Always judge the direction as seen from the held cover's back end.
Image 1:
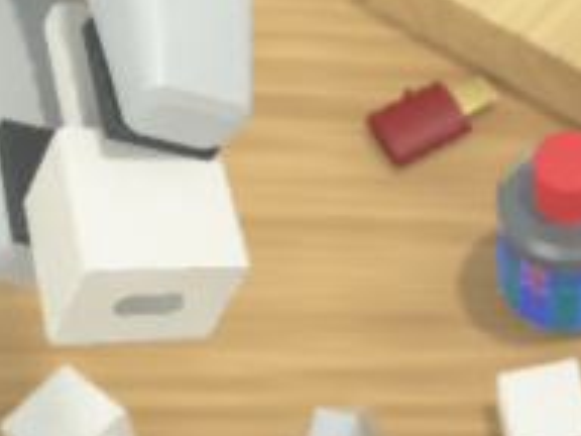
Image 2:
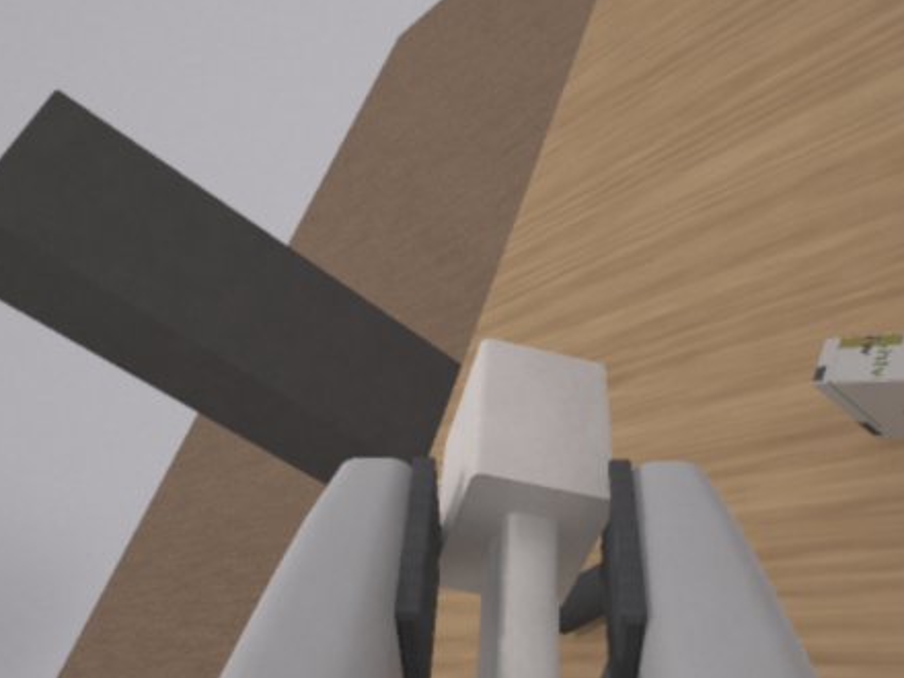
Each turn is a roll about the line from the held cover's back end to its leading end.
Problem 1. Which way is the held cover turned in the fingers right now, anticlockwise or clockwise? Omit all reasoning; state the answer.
clockwise
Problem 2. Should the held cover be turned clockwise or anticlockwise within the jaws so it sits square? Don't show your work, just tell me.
anticlockwise
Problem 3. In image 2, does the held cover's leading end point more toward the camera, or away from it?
away
